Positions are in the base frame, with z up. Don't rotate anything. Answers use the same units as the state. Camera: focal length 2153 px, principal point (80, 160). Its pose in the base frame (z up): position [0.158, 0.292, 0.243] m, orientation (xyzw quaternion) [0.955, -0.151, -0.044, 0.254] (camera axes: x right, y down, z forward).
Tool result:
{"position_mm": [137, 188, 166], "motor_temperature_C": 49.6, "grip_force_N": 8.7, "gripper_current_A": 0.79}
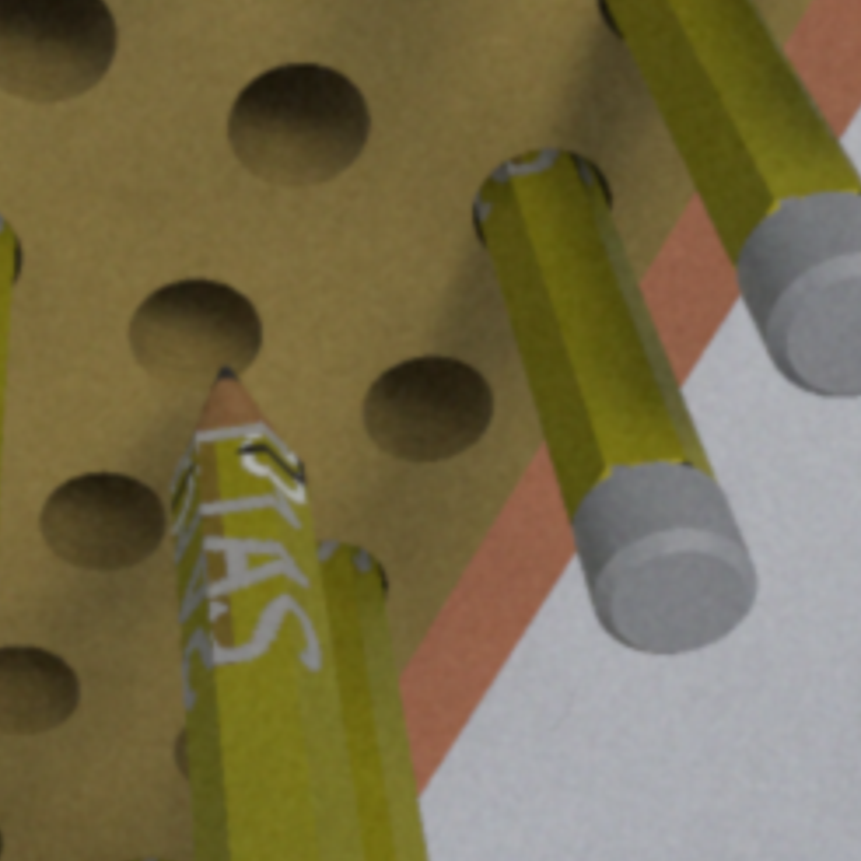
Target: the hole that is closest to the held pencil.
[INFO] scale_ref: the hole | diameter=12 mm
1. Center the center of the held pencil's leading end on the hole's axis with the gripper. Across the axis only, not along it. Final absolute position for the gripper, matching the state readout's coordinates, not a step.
[135, 188, 166]
